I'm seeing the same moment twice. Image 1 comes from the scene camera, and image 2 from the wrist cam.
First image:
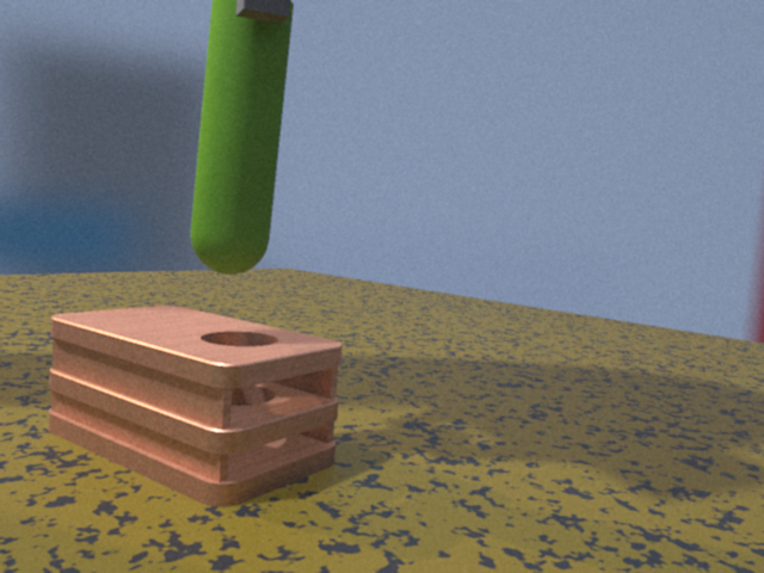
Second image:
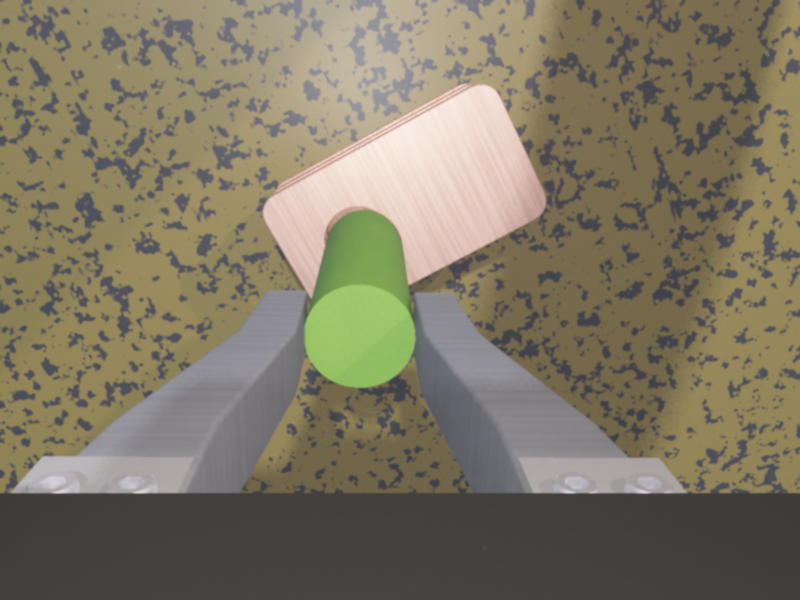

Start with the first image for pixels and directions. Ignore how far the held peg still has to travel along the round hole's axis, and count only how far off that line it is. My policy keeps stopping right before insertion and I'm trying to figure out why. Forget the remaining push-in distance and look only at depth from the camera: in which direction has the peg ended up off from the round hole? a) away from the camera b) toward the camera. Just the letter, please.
a
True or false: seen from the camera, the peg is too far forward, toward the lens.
False
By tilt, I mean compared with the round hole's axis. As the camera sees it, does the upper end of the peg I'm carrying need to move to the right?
No
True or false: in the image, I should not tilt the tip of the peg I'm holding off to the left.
True
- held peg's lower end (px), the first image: [226, 273]
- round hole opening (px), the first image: [240, 338]
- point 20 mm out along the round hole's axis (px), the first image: [243, 277]
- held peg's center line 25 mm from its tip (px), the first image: [234, 195]
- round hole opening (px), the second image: [358, 239]
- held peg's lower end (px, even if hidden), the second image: [364, 238]
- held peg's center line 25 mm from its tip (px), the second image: [363, 259]
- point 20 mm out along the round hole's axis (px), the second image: [357, 252]
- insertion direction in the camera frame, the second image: [-0.05, -0.29, 0.95]
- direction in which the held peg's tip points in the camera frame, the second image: [-0.03, -0.34, 0.94]
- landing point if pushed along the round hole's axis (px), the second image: [364, 226]
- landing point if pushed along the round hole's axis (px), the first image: [223, 337]
